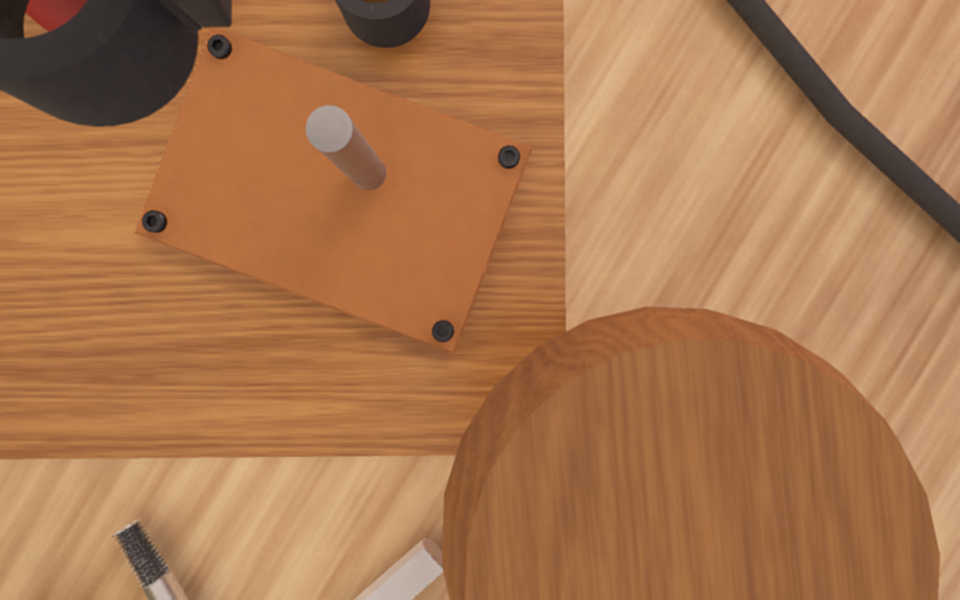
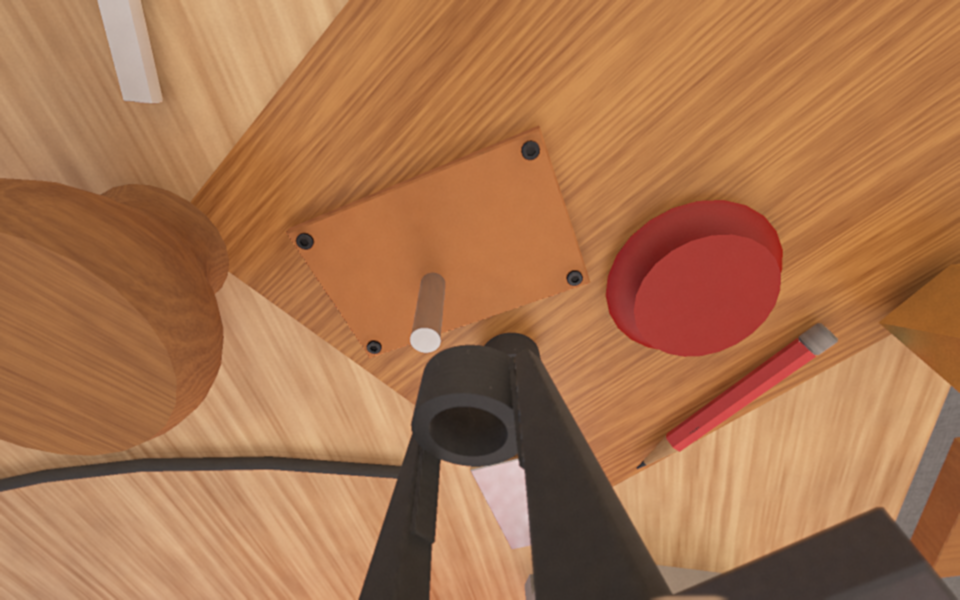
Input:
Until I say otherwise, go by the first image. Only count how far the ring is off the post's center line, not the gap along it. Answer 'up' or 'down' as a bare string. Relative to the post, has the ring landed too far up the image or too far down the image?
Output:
up
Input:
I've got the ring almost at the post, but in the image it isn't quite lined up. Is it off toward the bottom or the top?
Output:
top
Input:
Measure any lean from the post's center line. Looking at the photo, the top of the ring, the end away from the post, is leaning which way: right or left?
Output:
right
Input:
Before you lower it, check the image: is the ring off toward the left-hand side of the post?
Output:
Yes
